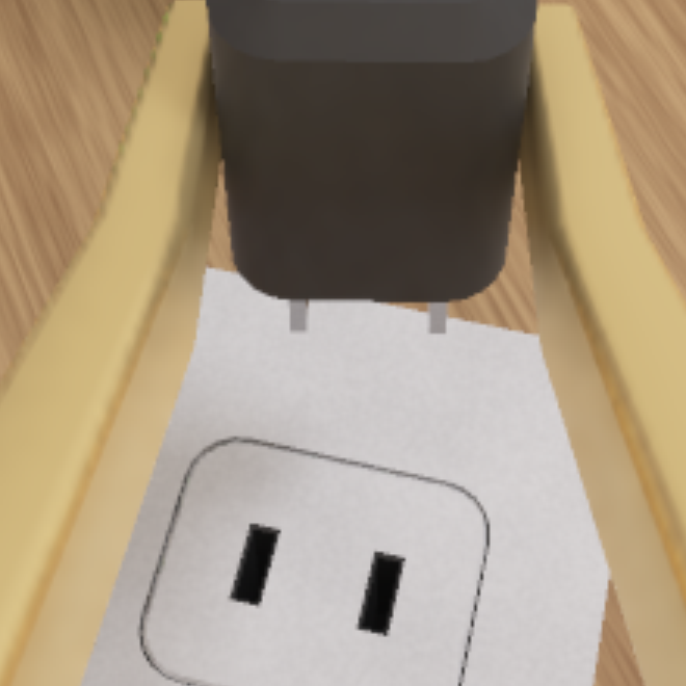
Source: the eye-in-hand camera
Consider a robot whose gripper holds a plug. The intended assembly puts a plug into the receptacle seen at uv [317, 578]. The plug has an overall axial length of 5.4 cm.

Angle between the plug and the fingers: 68 degrees
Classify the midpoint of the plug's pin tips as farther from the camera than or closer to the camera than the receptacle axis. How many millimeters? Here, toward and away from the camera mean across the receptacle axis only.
Farther, 16.2 mm
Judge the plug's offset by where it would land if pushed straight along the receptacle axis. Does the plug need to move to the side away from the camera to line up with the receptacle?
No
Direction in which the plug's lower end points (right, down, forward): [-0.02, 0.64, 0.77]
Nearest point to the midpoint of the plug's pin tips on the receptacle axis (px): (313, 470)
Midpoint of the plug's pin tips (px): (368, 304)
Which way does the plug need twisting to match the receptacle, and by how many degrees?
Clockwise, 12°
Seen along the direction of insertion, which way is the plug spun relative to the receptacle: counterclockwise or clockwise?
It's spun counterclockwise.
